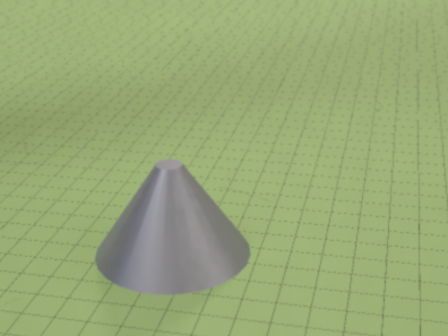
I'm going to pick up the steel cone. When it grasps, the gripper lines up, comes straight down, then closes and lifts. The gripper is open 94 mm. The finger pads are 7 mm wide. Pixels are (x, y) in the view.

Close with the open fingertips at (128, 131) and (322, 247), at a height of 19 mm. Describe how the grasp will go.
A finger catches its edge, and pushes it aside.
